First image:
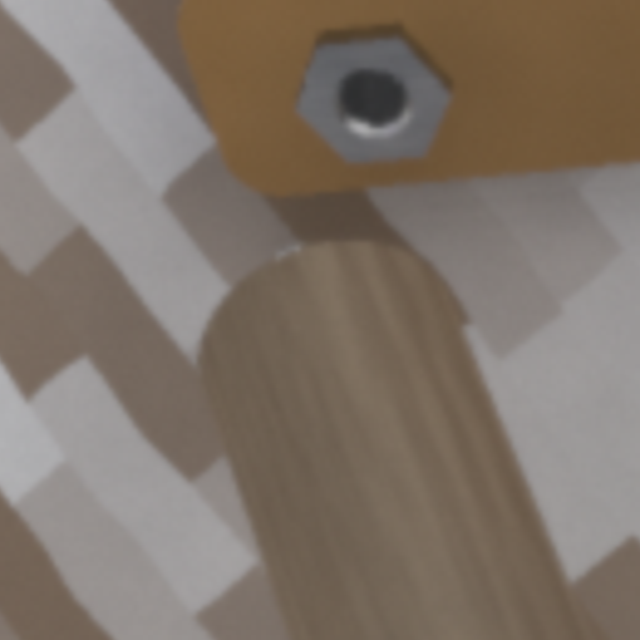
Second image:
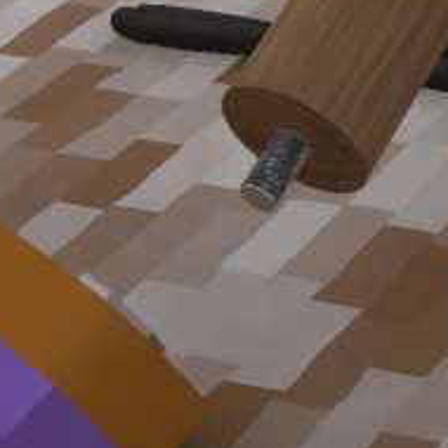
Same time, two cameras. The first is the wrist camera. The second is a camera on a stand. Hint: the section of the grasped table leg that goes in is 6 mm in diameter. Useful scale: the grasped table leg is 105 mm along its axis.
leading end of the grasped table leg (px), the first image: [298, 269]
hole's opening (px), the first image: [373, 103]
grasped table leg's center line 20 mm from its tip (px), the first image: [356, 422]
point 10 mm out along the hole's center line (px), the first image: [366, 172]
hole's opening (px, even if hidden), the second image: [125, 310]
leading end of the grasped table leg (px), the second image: [257, 199]
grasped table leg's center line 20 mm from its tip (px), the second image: [324, 92]
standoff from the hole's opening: 23.5 mm
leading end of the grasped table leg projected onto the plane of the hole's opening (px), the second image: [140, 320]
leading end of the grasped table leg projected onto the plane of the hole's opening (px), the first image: [318, 99]
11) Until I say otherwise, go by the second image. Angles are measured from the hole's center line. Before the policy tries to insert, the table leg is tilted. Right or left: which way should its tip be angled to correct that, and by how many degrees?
Left, 10 degrees
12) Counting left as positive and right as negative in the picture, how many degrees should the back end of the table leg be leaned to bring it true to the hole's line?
-10°
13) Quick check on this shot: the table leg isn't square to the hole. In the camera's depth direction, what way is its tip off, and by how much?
Toward the camera, 17°
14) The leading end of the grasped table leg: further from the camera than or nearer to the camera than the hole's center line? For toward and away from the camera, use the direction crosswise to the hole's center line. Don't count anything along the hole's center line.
nearer
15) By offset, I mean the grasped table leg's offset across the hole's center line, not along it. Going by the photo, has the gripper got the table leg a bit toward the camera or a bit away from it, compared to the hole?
A bit toward the camera, 4.9 mm.
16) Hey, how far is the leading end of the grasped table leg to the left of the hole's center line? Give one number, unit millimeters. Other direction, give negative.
-2.4
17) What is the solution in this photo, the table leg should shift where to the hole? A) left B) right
A
